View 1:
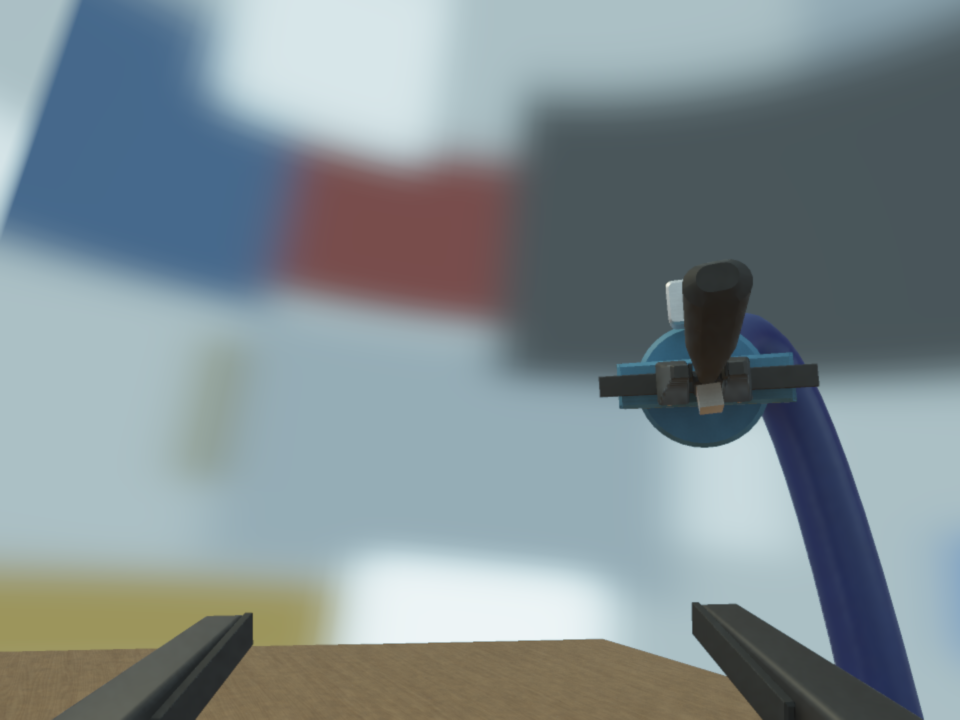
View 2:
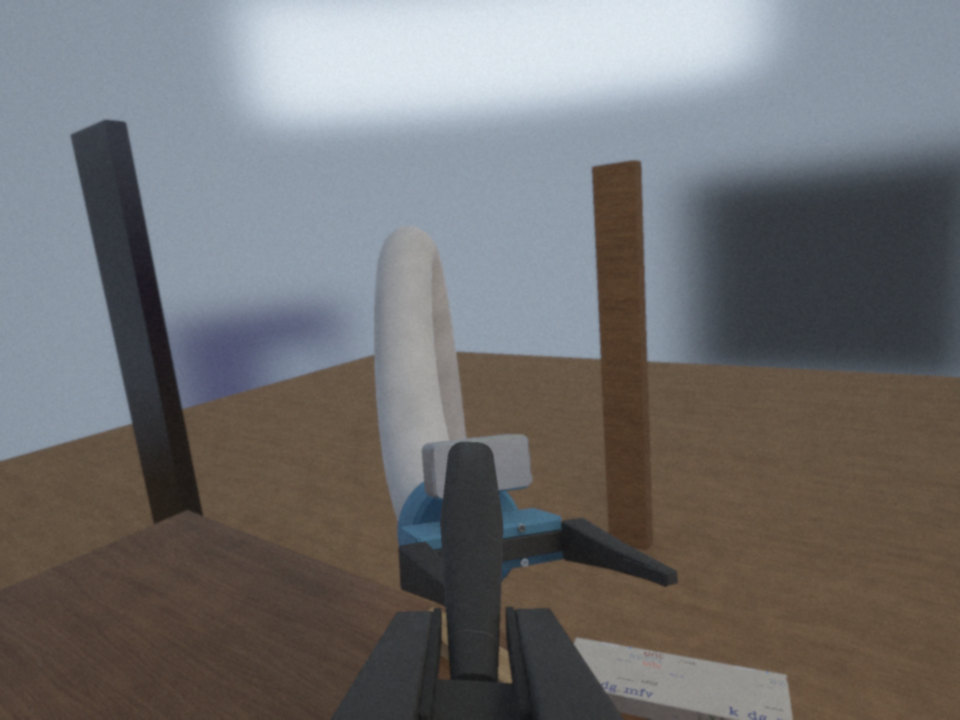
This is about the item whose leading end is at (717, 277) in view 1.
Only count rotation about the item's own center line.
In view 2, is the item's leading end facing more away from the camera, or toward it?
Away
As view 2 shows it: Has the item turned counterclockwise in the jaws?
No
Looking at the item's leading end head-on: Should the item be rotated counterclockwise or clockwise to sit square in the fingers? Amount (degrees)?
Clockwise, 5.0 degrees
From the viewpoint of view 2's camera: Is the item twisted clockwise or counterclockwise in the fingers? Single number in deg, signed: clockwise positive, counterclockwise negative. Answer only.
5.0
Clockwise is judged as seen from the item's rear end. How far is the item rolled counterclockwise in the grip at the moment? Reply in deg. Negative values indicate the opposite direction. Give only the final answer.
-5.0
